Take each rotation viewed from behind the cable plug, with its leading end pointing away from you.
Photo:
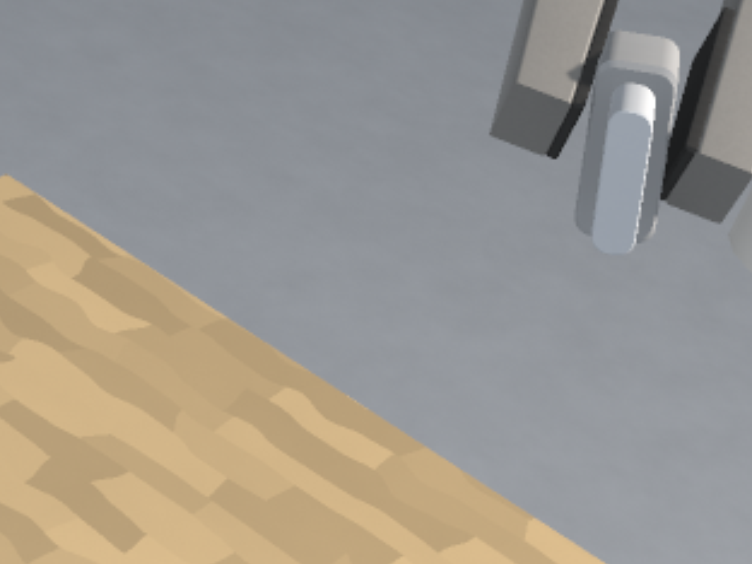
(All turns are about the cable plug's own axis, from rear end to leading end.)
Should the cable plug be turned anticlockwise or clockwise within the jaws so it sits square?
anticlockwise
